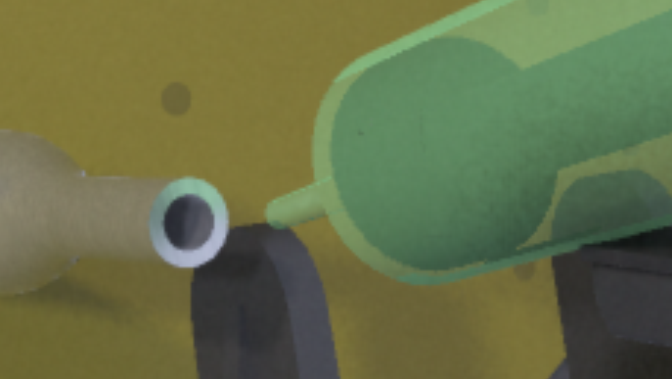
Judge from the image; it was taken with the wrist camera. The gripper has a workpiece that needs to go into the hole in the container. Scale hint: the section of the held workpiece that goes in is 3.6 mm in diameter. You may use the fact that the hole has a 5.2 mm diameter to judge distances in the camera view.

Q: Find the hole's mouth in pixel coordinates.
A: [189, 222]

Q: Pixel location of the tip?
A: [279, 214]

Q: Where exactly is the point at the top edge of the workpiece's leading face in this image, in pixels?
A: [278, 199]

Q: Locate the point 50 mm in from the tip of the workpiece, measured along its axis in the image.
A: [606, 96]

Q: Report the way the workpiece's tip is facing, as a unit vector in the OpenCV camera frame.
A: [-0.57, 0.26, 0.78]

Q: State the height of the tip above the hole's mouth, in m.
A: 0.0018 m

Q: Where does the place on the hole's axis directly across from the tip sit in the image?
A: [198, 223]

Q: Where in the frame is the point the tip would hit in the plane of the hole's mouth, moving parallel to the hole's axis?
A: [269, 213]

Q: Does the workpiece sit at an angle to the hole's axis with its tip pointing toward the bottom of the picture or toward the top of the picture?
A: Down

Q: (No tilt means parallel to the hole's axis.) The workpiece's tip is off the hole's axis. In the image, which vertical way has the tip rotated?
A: Down

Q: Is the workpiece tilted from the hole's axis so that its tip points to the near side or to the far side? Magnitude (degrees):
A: Far side, 3.0 deg

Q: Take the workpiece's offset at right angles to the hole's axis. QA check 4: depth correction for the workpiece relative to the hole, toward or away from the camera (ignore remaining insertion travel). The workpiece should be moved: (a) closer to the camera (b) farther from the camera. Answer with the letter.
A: a

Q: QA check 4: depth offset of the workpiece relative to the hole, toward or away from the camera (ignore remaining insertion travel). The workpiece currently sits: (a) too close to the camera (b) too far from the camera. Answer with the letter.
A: b

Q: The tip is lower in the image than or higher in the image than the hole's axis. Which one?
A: Higher

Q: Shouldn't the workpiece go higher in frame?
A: No
